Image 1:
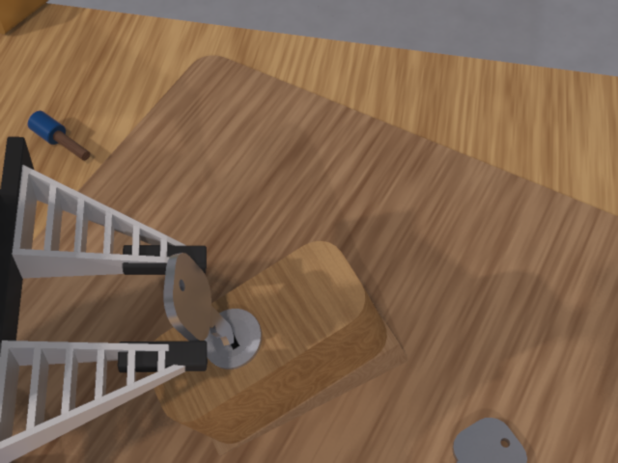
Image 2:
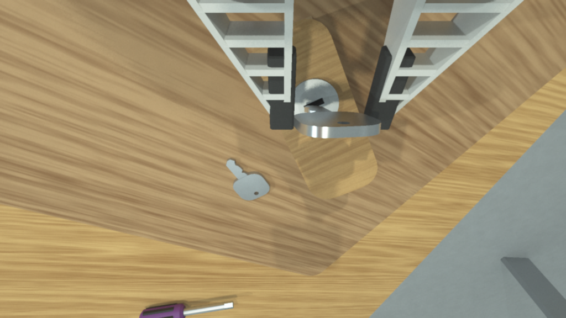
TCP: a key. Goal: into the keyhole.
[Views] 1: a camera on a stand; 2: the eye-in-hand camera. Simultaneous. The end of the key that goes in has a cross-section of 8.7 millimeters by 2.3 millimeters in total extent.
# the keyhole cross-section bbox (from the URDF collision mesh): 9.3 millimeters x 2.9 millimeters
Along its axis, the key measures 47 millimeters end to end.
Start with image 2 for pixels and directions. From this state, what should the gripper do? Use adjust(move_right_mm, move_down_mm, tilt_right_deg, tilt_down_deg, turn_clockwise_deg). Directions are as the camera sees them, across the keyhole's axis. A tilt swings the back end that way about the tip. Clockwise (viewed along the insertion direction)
adjust(2.0, -0.9, -9, 4, -25)
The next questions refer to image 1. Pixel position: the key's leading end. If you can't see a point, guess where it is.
[230, 340]
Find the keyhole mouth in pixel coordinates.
[231, 337]
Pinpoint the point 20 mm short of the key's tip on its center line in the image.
[206, 315]
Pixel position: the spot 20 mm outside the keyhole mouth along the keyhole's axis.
[211, 321]
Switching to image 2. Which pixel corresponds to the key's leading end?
[310, 108]
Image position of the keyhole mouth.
[314, 104]
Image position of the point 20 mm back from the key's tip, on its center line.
[323, 116]
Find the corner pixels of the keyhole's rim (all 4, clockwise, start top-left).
[303, 106], [322, 97], [324, 103], [305, 111]
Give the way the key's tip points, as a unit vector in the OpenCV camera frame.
[-0.16, -0.32, 0.94]
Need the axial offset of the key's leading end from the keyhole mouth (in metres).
0.003
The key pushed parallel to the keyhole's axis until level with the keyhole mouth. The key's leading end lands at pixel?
[309, 106]
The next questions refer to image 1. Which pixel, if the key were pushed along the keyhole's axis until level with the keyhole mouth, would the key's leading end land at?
[233, 342]
